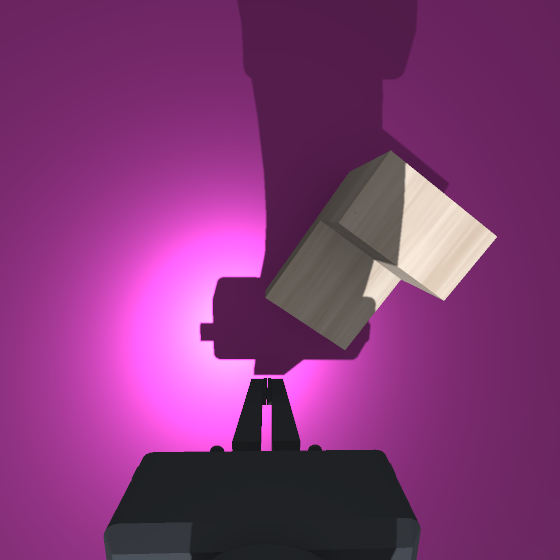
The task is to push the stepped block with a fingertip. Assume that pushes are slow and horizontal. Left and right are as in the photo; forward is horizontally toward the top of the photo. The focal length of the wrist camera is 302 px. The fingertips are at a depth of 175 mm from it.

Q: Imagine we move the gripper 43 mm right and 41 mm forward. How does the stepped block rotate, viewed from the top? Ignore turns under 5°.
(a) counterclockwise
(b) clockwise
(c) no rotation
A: a
